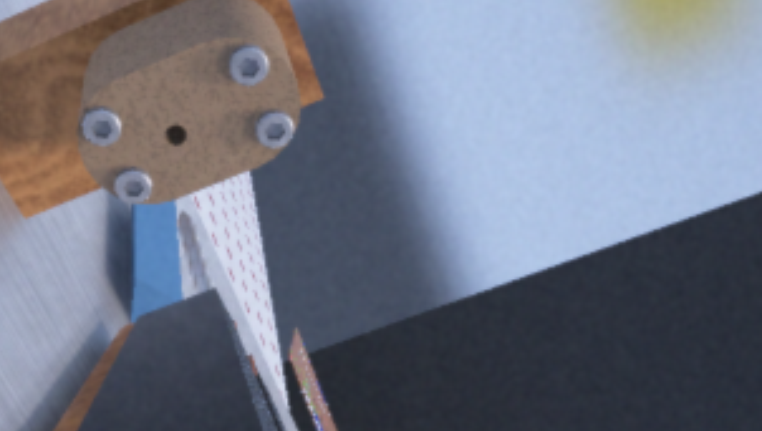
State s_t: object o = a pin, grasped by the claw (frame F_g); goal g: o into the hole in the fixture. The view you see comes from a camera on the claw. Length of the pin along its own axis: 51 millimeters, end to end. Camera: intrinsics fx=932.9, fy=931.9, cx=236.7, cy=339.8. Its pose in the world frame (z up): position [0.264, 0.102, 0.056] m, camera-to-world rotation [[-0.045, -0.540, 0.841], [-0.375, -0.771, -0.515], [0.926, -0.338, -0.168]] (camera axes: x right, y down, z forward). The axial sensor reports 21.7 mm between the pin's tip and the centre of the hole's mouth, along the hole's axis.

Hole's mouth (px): [175, 135]
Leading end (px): [182, 211]
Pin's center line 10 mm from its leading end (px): [192, 248]
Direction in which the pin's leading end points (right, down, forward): [-0.17, -0.56, 0.81]
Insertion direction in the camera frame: [-0.08, -0.61, 0.79]
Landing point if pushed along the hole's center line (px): [177, 138]

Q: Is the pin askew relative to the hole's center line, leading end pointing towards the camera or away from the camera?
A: Away

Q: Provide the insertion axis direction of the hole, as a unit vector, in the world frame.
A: [1.00, 0.09, 0.00]

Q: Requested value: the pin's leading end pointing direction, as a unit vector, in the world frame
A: [0.99, 0.08, -0.11]

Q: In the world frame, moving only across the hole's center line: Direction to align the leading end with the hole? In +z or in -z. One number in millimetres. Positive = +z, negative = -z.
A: 0.0

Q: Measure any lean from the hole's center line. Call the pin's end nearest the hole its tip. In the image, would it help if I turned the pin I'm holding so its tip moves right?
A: Yes

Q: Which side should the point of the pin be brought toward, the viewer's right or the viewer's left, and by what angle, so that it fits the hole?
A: The viewer's right, 6°
